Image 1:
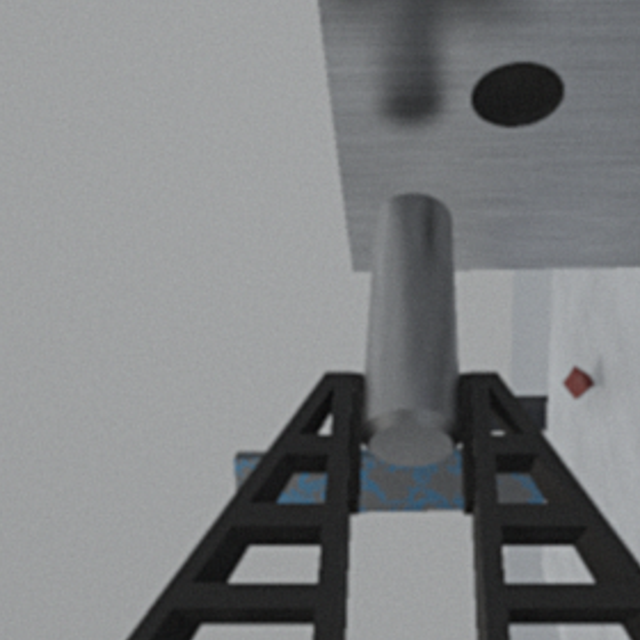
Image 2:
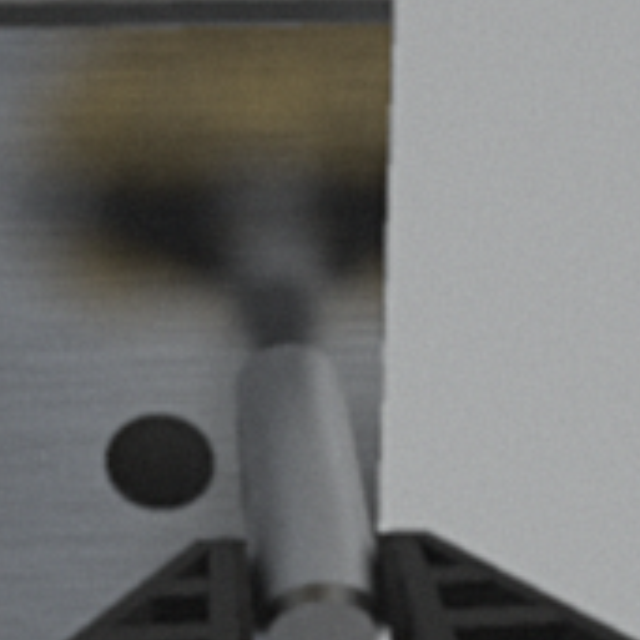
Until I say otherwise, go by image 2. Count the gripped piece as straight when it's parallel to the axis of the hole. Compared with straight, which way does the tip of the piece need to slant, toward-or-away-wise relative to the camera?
Away from the camera
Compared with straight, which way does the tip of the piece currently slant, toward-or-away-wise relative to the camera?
Toward the camera
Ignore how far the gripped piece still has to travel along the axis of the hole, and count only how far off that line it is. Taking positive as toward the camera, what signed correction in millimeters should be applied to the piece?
-16 mm
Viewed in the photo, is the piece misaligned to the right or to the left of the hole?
Right
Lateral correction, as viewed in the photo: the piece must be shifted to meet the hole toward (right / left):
Left
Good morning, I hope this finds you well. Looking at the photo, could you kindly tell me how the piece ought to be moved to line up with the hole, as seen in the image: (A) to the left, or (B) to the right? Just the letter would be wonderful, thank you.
A
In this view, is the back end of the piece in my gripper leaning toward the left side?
No
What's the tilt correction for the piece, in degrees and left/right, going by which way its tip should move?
2° right
